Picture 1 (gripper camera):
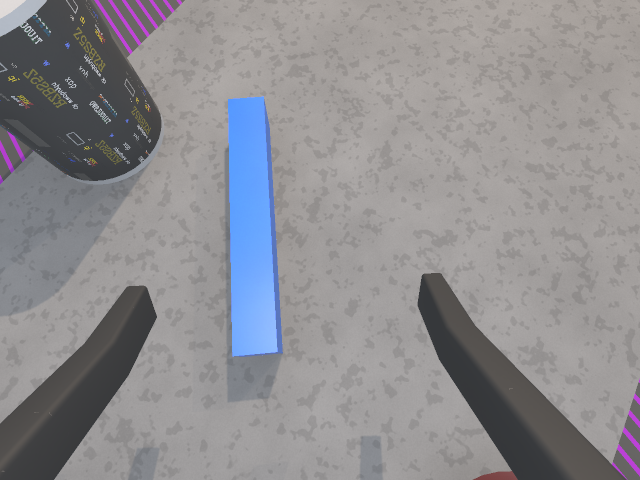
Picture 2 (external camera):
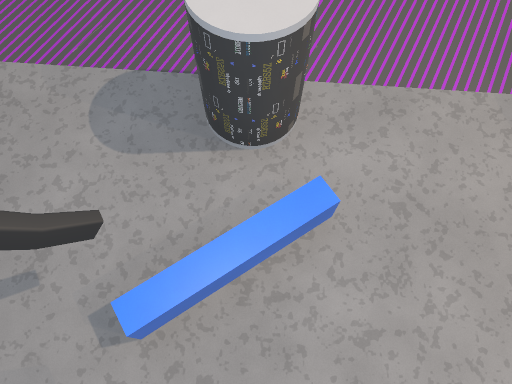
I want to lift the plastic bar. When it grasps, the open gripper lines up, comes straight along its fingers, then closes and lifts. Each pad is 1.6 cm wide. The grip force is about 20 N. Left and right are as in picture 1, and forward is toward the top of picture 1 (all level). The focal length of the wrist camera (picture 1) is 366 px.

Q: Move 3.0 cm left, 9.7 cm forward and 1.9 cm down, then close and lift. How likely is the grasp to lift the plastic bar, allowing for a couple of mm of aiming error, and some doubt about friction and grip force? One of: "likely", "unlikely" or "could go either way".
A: unlikely

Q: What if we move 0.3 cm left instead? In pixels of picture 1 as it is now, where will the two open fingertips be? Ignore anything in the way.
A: (144, 302) and (411, 290)

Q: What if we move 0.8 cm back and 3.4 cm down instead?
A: (182, 332) and (401, 322)

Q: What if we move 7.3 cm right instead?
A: (352, 302) and (615, 291)
